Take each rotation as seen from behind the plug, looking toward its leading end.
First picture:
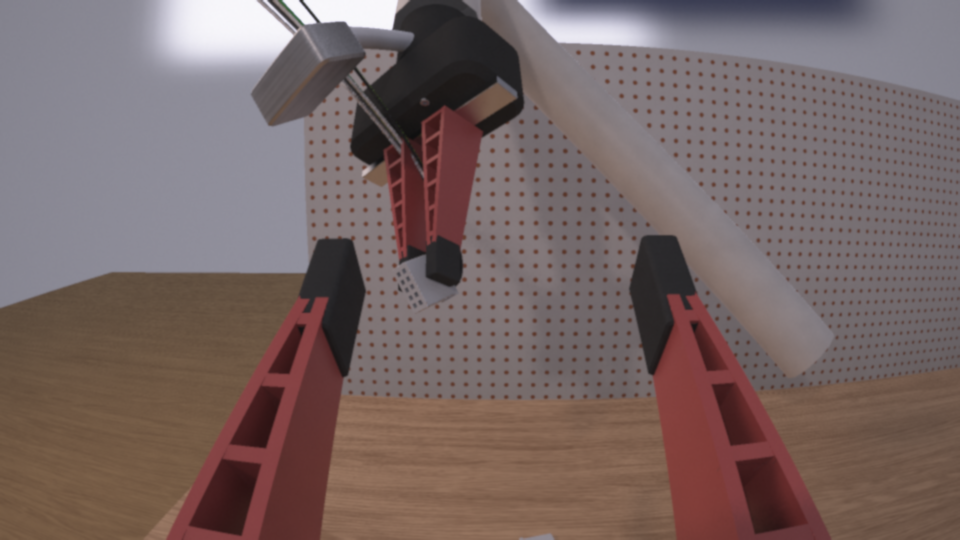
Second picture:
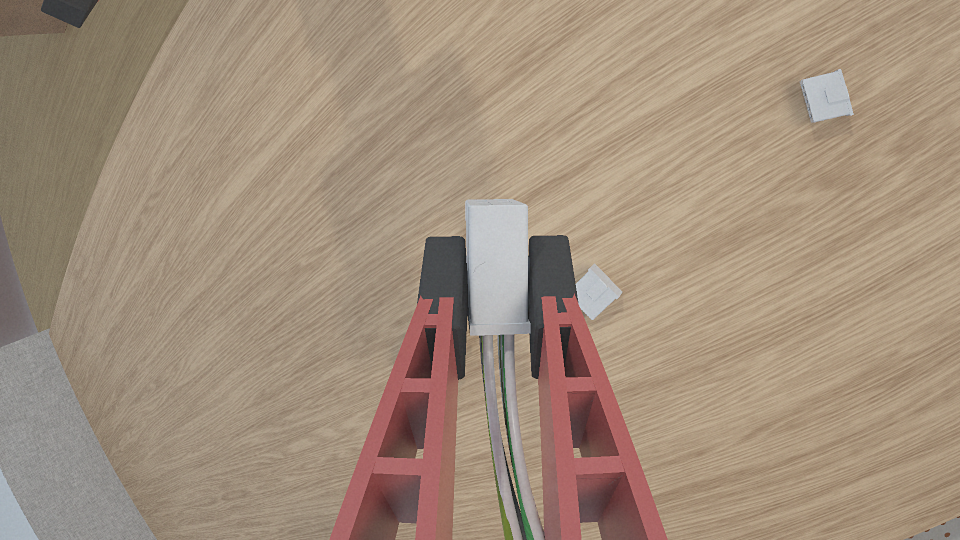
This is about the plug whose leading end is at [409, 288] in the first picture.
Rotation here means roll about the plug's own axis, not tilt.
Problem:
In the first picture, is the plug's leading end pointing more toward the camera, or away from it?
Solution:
Toward
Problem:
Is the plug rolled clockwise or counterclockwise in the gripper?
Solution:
Clockwise
